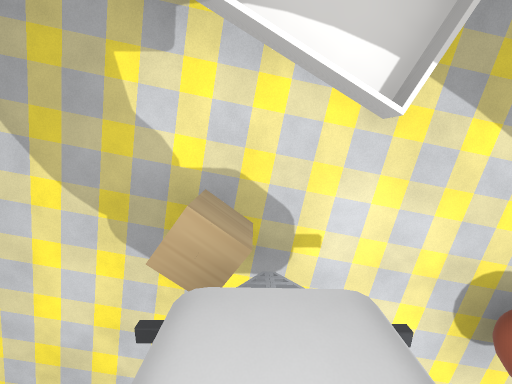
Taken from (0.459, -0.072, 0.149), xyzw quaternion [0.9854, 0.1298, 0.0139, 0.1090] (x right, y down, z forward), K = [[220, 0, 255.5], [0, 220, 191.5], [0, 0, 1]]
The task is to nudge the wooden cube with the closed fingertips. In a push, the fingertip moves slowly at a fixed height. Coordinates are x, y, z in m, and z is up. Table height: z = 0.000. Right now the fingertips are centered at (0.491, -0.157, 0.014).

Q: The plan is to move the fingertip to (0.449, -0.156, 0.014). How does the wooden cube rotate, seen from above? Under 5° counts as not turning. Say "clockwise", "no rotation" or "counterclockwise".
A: clockwise

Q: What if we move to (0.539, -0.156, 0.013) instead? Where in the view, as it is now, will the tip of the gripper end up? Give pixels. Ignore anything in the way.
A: (334, 292)

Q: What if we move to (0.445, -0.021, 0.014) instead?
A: (255, 43)
